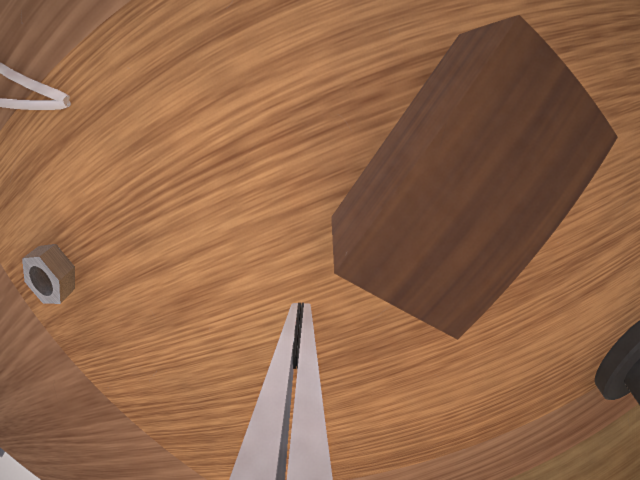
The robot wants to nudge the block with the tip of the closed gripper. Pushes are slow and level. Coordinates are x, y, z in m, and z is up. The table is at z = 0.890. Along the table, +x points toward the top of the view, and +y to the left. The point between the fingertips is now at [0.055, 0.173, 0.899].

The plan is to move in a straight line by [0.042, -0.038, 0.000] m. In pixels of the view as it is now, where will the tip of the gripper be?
[388, 229]

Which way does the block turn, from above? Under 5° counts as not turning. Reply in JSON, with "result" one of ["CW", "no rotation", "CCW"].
{"result": "no rotation"}

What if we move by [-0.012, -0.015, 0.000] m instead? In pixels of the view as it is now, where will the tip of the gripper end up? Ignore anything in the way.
[331, 327]

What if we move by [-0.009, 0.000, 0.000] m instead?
[301, 321]
